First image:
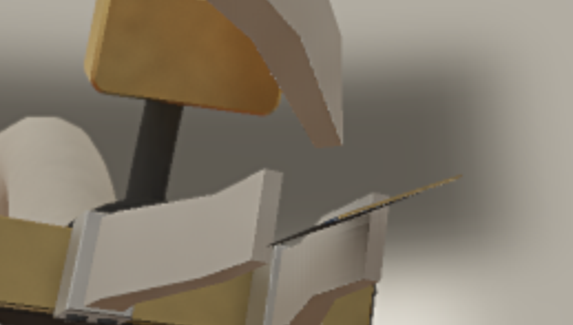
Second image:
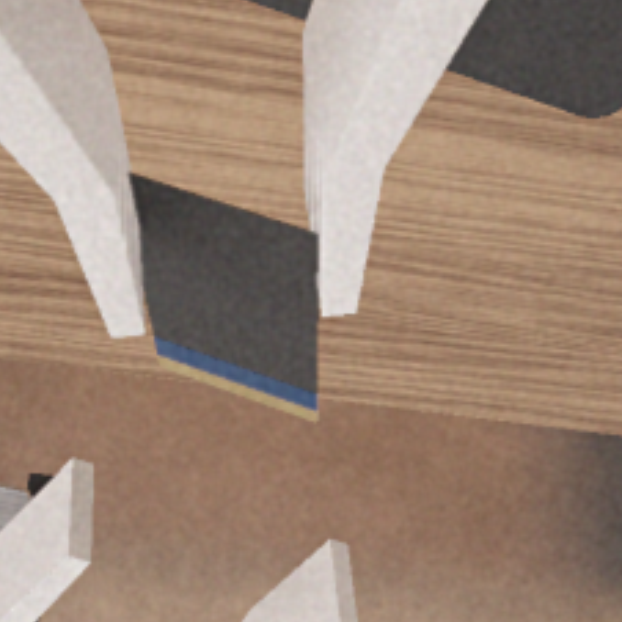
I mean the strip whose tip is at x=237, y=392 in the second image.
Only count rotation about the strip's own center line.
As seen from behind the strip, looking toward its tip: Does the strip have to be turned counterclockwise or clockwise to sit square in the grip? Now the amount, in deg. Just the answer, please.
counterclockwise, 28°

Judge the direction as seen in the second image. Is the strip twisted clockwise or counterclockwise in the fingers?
clockwise

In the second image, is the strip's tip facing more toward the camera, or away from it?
away
